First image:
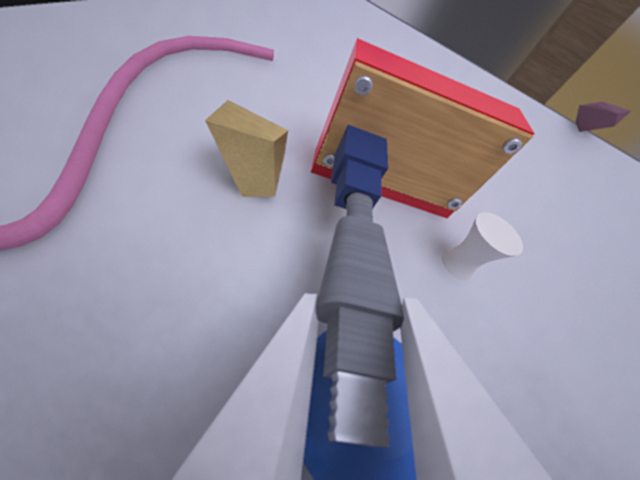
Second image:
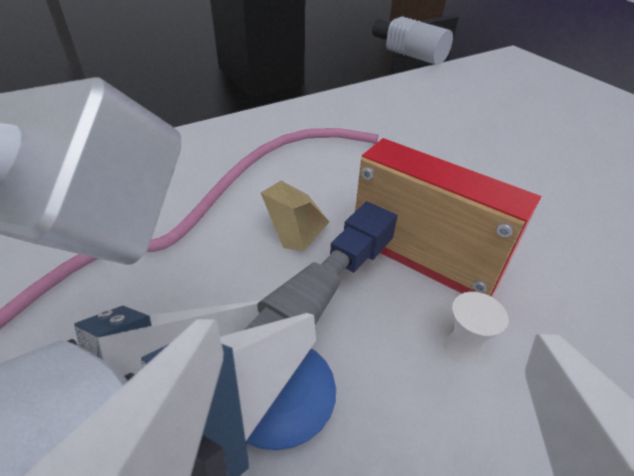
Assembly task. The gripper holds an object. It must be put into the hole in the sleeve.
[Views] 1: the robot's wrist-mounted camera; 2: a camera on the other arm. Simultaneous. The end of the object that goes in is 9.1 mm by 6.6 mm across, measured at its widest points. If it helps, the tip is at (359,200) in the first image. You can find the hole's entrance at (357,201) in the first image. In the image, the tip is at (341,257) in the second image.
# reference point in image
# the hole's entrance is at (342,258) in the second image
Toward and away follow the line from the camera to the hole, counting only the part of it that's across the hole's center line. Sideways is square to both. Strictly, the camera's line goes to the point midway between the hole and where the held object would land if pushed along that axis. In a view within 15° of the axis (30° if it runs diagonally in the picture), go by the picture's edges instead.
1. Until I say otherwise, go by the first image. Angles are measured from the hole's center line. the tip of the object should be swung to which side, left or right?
right

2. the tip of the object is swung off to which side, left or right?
left

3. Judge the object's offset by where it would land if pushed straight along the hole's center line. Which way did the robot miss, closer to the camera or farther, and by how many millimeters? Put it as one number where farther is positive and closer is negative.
-1.6 mm

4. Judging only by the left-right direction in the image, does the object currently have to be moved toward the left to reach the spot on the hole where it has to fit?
Yes

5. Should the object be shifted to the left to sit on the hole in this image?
Yes

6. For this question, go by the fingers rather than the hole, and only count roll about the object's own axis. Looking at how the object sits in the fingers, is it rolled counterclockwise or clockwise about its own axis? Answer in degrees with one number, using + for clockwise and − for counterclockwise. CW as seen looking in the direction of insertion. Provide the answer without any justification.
23

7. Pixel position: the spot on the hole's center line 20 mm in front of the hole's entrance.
(354,244)

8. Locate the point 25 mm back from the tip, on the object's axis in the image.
(359,258)

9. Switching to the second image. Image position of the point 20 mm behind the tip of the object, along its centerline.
(316,284)

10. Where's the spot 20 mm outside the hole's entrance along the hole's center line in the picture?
(316,284)

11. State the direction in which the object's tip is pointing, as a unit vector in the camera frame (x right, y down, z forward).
[0.57, -0.55, 0.61]

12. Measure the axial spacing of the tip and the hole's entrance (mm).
1.5

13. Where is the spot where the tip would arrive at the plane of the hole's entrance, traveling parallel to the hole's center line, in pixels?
(343,255)

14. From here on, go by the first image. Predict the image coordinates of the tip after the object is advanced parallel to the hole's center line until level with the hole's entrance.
(359,197)

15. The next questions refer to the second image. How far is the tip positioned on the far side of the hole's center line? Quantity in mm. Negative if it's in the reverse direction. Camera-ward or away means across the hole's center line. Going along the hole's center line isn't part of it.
-1.7

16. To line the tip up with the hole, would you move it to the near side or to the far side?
Far side
